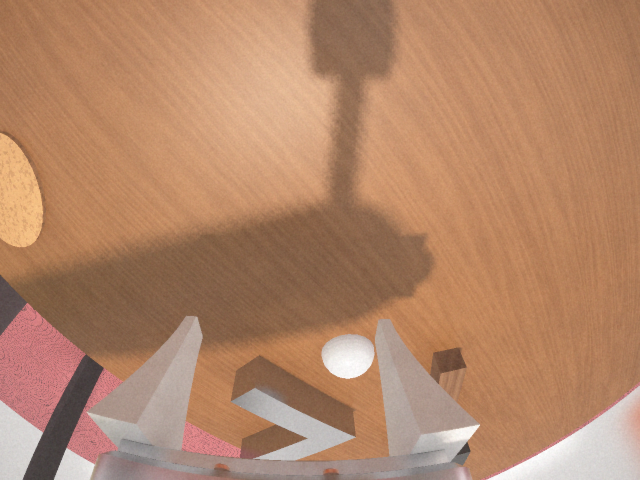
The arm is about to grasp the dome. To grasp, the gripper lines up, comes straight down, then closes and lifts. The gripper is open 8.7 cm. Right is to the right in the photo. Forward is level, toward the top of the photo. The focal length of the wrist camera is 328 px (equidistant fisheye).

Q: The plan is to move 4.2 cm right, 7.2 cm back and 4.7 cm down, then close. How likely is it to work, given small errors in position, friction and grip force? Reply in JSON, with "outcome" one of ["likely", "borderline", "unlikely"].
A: {"outcome": "likely"}

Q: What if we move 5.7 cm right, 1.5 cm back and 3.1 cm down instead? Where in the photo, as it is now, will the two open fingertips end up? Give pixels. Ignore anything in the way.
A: (313, 309) and (453, 305)

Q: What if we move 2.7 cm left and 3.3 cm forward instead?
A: (133, 271) and (321, 276)

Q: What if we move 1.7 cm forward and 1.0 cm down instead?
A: (197, 286) and (376, 289)

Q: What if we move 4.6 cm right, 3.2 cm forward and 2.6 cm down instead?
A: (291, 242) and (459, 243)
